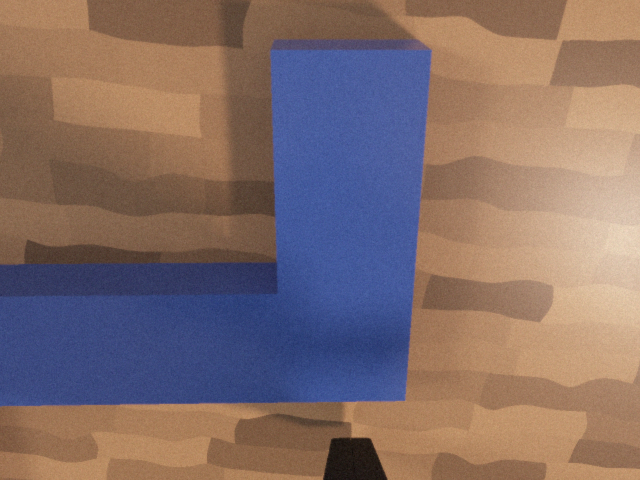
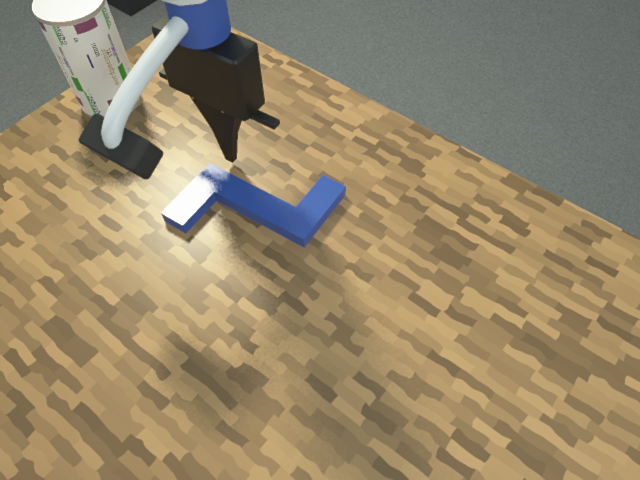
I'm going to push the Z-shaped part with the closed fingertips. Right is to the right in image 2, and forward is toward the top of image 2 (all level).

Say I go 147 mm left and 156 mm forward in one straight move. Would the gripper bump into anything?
Yes.
